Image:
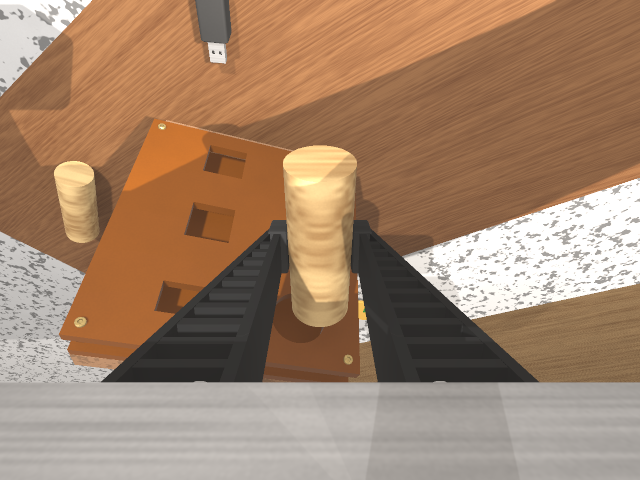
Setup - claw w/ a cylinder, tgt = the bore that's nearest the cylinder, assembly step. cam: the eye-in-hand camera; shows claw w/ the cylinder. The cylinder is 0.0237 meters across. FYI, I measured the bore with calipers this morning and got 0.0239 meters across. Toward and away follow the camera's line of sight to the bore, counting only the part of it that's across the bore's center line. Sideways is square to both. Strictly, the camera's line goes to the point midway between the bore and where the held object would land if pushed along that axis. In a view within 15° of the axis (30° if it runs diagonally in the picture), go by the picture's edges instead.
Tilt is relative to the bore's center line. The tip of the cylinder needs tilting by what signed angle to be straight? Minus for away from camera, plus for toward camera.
-6°
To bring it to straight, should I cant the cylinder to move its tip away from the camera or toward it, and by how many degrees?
Tip away from the camera, 6°
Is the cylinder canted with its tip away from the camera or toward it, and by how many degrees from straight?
Tip toward the camera, 6°
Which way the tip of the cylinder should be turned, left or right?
It should be turned to the left.
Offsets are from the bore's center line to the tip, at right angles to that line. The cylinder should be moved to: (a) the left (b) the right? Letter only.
a
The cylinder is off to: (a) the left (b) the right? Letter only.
b
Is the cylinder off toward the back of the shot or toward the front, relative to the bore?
Toward the back
